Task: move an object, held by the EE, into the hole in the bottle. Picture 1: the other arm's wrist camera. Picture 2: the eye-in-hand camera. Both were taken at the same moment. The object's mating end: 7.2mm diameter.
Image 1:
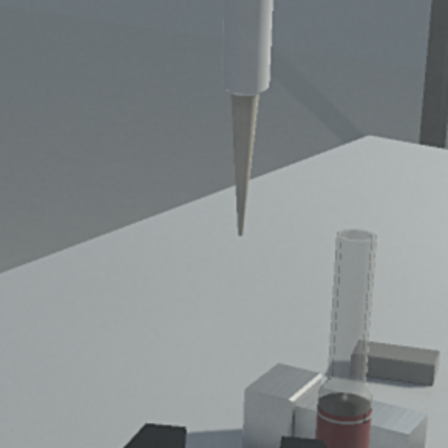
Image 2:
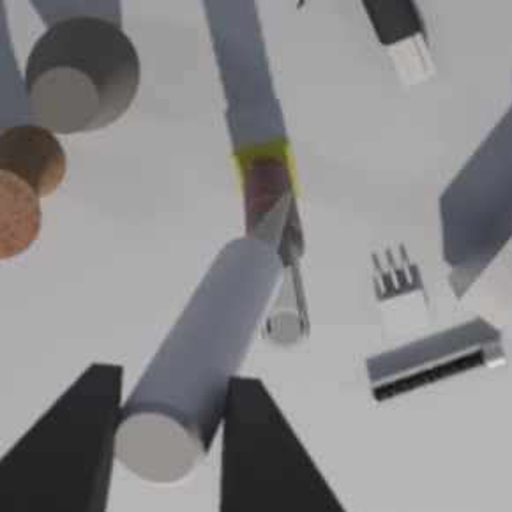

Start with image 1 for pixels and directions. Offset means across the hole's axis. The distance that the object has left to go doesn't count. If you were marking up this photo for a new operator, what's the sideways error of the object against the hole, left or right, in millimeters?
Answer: Left, 31.4 mm

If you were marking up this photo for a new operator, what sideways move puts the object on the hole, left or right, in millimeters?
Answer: Right, 31.4 mm

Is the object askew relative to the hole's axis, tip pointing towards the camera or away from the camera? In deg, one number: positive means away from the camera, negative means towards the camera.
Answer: 12

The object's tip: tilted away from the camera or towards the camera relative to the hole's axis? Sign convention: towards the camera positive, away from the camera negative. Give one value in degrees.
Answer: -12

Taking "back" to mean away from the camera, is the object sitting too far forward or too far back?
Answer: too far forward

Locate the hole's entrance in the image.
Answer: (356, 235)

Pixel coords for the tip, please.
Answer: (240, 234)

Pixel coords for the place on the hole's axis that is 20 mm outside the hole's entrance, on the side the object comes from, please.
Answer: (361, 163)

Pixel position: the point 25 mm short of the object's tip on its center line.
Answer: (243, 150)

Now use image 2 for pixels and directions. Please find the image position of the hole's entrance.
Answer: (285, 328)

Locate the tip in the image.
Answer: (288, 194)

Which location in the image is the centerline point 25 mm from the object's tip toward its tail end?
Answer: (267, 233)

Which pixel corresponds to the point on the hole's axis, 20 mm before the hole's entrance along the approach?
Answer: (290, 373)

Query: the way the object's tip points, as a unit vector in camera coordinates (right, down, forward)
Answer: [0.24, -0.42, 0.88]

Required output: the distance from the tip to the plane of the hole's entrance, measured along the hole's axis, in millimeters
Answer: 0.3

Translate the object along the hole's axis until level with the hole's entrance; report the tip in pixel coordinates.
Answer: (288, 193)

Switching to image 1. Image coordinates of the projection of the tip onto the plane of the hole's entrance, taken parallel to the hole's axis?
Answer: (240, 235)
